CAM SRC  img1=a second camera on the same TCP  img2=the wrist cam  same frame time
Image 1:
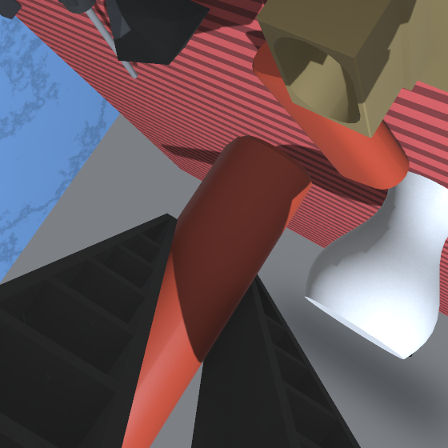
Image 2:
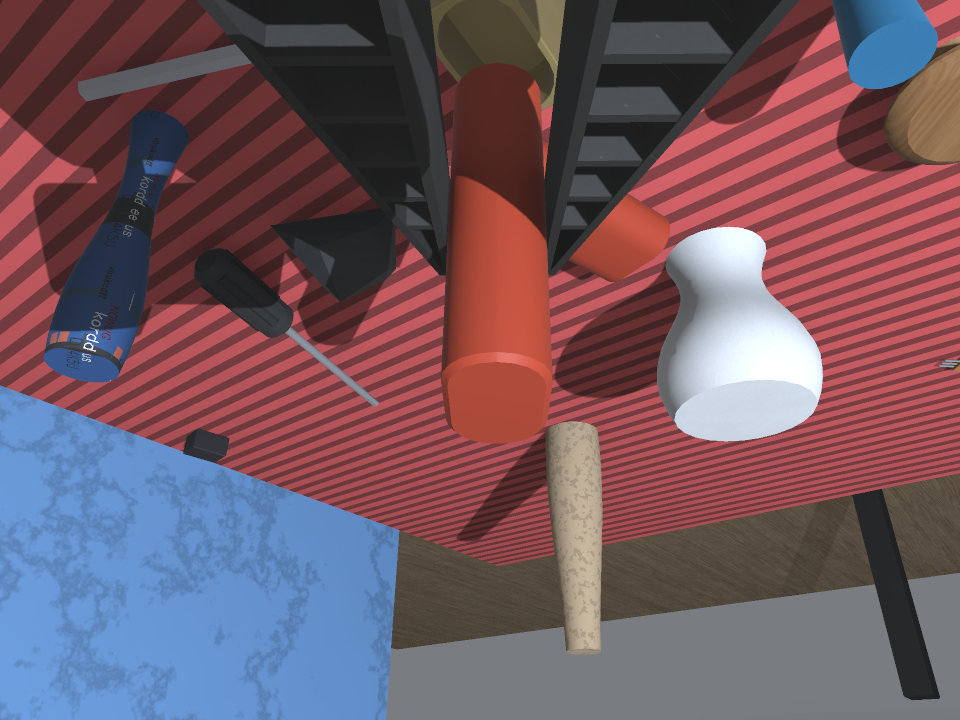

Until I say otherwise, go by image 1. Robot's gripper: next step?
Roll the grasped part 32 degrees anticlockwise, as seen from its back end. Then guide it straight in.
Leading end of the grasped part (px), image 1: (268, 161)
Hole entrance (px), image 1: (318, 83)
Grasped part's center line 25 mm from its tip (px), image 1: (210, 252)
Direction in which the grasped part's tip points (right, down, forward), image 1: [0.54, -0.82, 0.18]
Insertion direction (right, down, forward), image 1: [0.54, -0.82, 0.18]
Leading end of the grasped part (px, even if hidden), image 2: (497, 123)
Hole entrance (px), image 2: (497, 60)
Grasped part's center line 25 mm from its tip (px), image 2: (497, 202)
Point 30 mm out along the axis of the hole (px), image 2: (497, 145)
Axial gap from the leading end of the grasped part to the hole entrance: 22.6 mm
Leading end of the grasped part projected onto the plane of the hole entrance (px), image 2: (497, 60)
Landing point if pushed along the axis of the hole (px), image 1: (318, 83)
